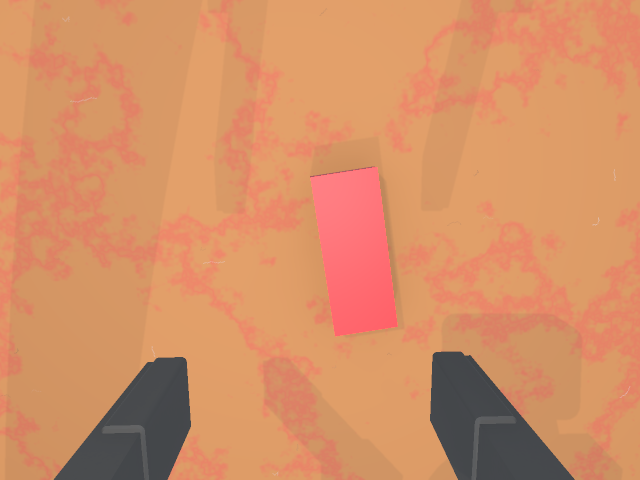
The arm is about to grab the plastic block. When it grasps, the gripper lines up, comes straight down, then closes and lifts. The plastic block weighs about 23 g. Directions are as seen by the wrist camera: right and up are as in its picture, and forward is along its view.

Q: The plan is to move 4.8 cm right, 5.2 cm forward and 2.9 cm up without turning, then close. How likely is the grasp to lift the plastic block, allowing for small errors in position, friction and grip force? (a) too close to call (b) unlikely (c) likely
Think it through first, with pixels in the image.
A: Open fingertips: (340, 279) and (512, 276)
Their height above the table: 1.1 cm
Way in: a finger hits the plastic block at (338, 254).
Answer: b

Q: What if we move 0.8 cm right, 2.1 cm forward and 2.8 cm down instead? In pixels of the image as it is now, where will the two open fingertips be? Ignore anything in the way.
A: (228, 452) and (437, 447)

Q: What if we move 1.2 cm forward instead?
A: (200, 380) and (421, 375)

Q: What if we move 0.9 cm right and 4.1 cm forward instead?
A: (241, 357) and (426, 353)

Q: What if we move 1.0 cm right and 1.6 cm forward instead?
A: (232, 376) and (446, 371)

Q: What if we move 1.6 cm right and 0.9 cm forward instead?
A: (248, 383) and (474, 378)

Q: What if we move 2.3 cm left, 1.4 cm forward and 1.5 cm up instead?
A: (133, 333) and (352, 329)
